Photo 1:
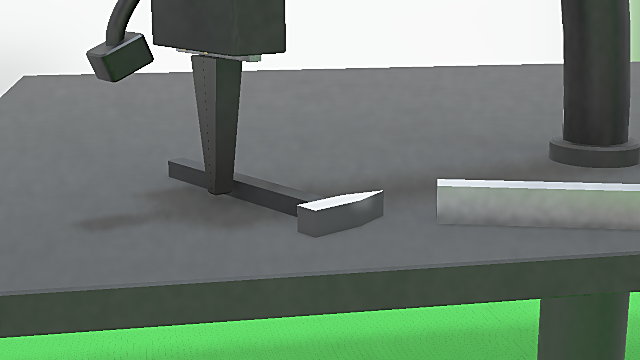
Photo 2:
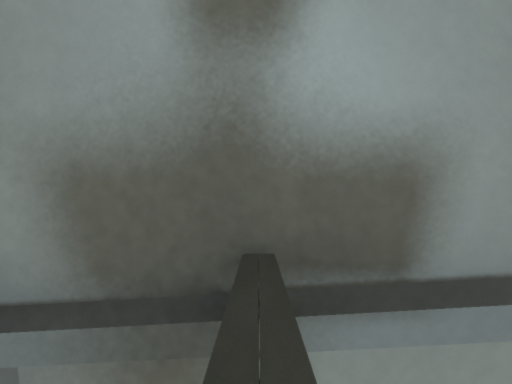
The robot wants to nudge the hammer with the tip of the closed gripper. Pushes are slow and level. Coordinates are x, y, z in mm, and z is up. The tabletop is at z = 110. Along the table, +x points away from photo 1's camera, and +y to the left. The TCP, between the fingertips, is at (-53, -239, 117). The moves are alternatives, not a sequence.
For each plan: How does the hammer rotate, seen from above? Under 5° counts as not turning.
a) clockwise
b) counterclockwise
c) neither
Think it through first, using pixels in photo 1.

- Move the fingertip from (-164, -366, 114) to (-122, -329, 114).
Center of mass: (322, 209)
Path: (380, 234) to (329, 218)
The line of the push goes through the center of mass.
That leaves almost no lever to turn it.
Answer: c

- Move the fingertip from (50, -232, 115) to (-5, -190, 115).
Center of mass: (322, 209)
Path: (224, 168) to (170, 181)
Looking along the push, its line passes 175 mm right of the center of mass.
Pushing on the right turns it counterclockwise.
Answer: b

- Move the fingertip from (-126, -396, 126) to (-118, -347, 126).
Center of mass: (322, 209)
Path: (417, 204) to (352, 202)
Looking along the push, its line passes 1 mm right of the center of mass.
That leaves almost no lever to turn it.
Answer: c

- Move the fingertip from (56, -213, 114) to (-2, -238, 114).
Center of mass: (322, 209)
Path: (205, 168) to (224, 182)
Looking along the push, its line passes 35 mm right of the center of mass.
The fingertip meets that side 72° from head-on, so it slides along it, and the force ends up near the center of mass.
Answer: c

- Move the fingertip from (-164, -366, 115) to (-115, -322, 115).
Center of mass: (322, 209)
Path: (380, 233) to (320, 215)
The line of the push goes through the center of mass.
That leaves almost no lever to turn it.
Answer: c
